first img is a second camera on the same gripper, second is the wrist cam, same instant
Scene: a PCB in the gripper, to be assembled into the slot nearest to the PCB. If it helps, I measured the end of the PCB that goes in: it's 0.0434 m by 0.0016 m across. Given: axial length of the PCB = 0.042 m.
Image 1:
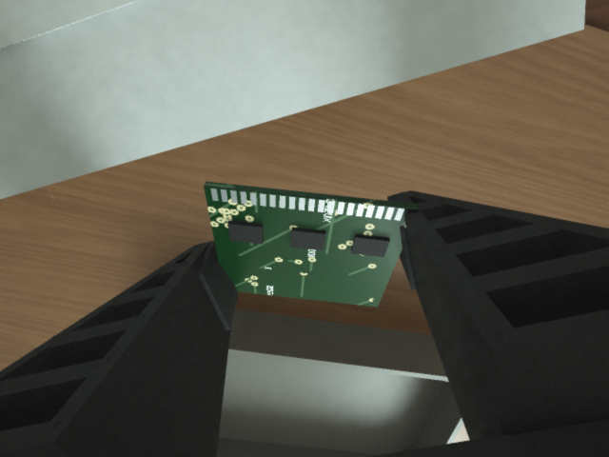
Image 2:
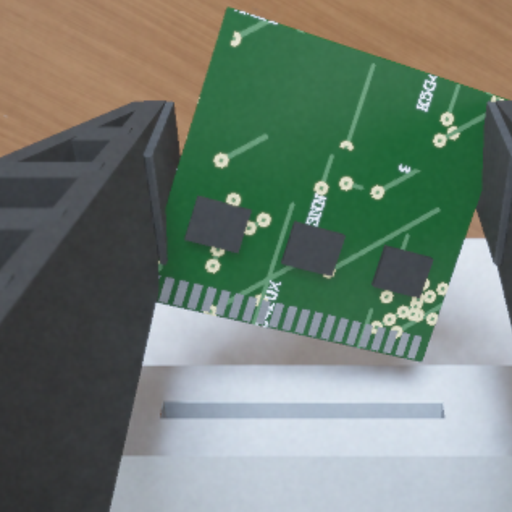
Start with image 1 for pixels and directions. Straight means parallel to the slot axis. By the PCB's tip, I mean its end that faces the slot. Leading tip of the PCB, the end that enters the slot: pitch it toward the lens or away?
Away
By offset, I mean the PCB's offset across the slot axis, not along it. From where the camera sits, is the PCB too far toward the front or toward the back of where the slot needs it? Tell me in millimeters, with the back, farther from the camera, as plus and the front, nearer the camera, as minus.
-0.9 mm
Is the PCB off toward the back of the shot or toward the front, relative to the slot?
Toward the front
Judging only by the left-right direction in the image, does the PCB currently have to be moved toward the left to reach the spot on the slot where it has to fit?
Yes
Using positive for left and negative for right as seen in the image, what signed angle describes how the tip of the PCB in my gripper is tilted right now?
-15°
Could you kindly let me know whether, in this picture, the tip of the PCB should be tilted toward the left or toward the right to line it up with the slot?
The tip should be tilted toward the left.
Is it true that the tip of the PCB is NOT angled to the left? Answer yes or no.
yes
